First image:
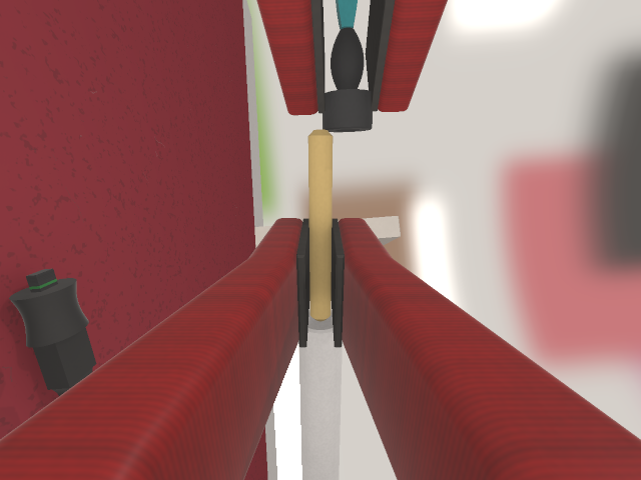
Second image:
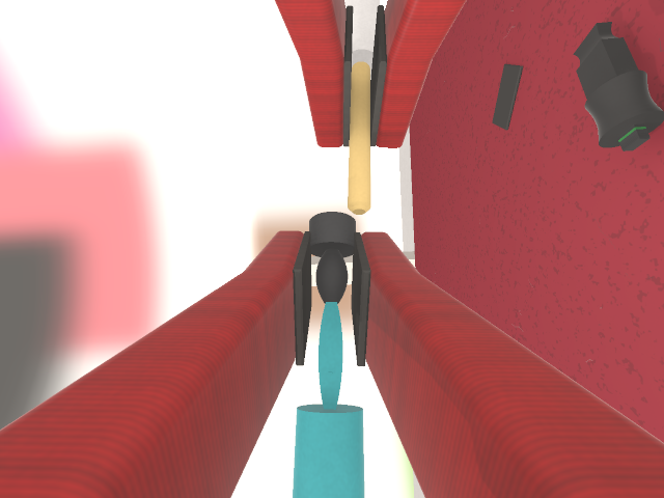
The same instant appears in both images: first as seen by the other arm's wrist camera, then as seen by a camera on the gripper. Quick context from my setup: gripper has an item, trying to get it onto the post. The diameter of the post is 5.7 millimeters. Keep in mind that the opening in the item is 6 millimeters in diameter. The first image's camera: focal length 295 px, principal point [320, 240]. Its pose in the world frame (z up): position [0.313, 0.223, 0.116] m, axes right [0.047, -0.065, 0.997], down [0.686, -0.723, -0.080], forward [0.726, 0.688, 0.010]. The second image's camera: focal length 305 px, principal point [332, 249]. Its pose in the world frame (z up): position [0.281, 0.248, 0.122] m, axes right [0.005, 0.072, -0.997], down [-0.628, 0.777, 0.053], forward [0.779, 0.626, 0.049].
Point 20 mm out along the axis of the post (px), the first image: [320, 28]
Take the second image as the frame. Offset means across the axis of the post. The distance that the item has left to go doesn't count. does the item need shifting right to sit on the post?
yes
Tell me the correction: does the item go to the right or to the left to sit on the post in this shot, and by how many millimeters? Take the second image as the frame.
To the right, 6.6 millimeters
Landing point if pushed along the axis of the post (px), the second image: [332, 220]
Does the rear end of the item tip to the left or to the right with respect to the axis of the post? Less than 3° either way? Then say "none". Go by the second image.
none
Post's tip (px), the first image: [320, 130]
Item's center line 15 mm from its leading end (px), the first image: [347, 61]
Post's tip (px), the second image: [359, 212]
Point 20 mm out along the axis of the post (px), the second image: [358, 292]
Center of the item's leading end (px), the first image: [347, 130]
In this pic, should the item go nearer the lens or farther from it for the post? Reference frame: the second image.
Nearer
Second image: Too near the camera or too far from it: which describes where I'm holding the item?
Too far from it.
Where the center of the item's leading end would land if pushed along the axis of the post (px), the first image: [347, 131]
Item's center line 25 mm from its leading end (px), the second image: [331, 319]
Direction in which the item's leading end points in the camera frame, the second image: [0.01, -0.94, 0.35]
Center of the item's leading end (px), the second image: [332, 221]
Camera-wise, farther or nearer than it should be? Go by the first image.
Farther
